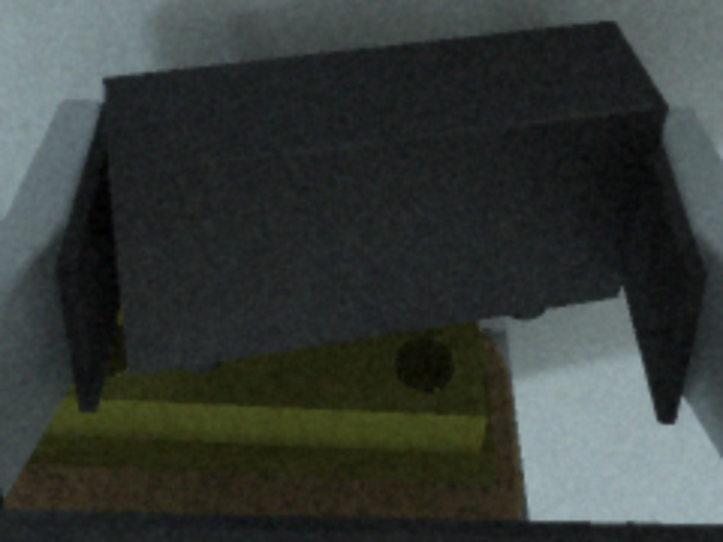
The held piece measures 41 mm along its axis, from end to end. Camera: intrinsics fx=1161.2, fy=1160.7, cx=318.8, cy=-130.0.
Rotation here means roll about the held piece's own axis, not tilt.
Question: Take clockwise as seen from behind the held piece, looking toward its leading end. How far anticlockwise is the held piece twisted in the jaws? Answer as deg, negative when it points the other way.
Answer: 13

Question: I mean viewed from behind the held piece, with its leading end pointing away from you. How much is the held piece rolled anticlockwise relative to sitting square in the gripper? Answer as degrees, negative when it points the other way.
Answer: 13
